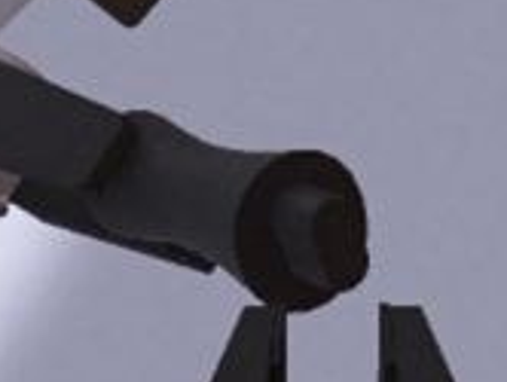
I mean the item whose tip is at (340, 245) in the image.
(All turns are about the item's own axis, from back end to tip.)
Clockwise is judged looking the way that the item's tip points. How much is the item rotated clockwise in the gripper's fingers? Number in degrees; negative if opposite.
-30
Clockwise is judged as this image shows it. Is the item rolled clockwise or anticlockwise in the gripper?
Clockwise
